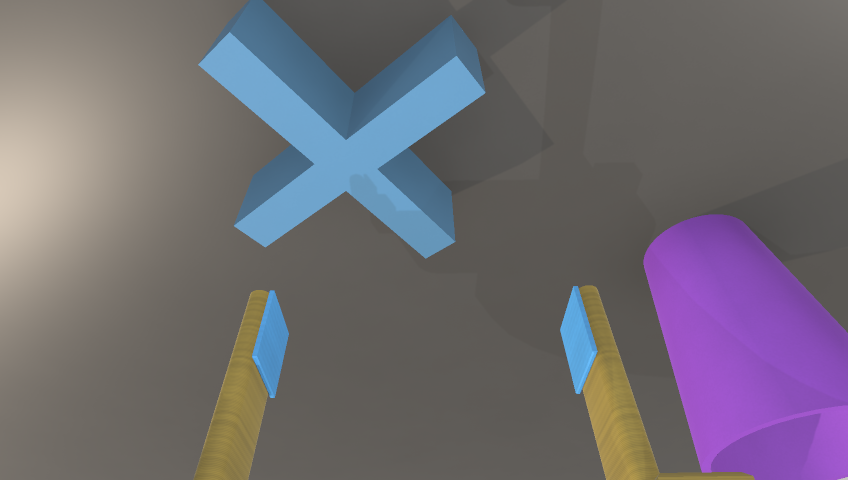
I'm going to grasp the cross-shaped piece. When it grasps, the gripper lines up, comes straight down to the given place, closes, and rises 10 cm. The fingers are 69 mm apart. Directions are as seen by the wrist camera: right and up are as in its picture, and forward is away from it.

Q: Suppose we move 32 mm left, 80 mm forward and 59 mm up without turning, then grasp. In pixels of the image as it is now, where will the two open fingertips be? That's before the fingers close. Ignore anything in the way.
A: [259, 136] and [430, 133]

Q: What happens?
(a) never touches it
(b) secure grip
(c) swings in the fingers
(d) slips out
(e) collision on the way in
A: b

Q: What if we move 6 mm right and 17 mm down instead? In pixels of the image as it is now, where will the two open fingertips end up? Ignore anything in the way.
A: [308, 381] and [591, 377]

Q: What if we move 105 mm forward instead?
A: [347, 278] and [500, 276]

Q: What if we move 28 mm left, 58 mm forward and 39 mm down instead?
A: [249, 398] and [442, 395]

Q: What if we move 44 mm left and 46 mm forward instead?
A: [189, 292] and [395, 289]

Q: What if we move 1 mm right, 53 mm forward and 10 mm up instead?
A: [328, 260] and [526, 258]

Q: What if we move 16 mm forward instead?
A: [299, 303] and [549, 300]
